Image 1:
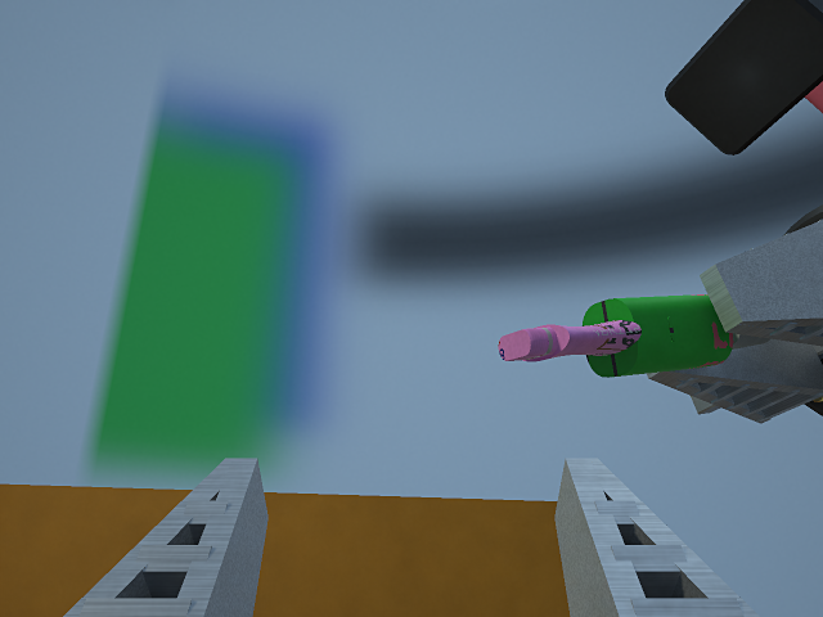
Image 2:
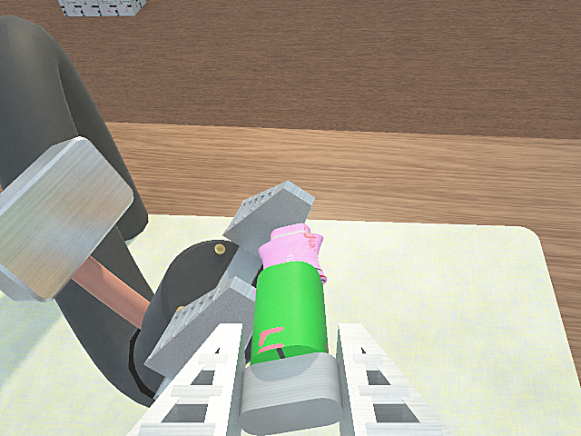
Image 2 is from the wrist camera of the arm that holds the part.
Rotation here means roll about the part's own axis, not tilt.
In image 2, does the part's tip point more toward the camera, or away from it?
Away
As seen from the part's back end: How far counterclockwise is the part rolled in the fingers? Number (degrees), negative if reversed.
16
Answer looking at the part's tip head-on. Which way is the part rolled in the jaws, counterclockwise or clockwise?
Clockwise
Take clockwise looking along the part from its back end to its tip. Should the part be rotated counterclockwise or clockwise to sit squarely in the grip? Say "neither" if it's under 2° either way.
Clockwise
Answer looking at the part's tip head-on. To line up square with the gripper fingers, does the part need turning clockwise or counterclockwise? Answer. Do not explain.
Counterclockwise
